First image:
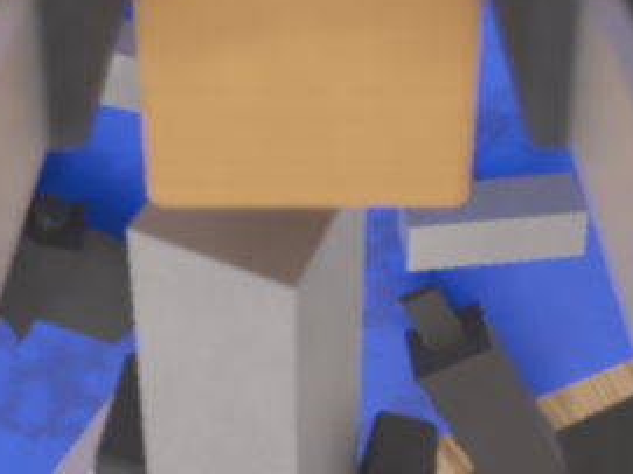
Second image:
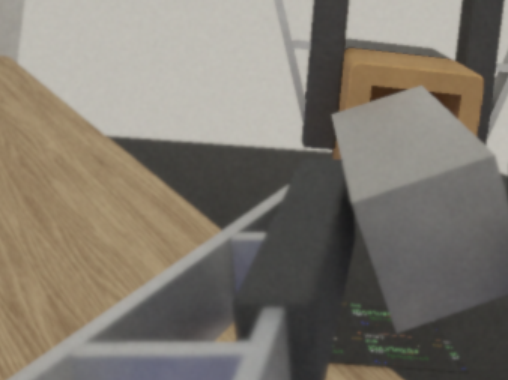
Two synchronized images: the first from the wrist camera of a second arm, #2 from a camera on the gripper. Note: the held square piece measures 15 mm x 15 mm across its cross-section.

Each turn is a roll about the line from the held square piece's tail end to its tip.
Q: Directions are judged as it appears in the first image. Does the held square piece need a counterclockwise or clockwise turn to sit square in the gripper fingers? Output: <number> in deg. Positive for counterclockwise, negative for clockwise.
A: 16
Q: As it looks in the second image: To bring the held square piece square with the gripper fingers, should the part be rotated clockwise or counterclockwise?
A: clockwise
